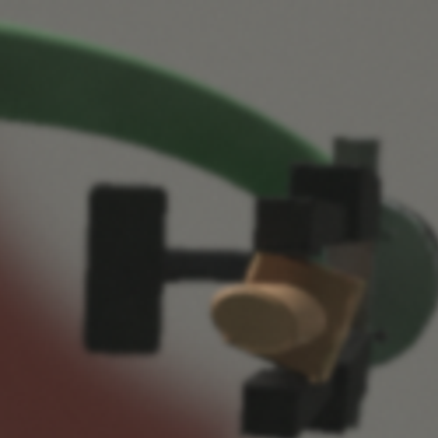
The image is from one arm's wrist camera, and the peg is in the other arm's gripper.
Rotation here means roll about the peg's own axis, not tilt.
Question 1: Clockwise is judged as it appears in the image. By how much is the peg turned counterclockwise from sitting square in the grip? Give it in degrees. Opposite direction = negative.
-17
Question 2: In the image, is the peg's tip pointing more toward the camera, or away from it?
toward
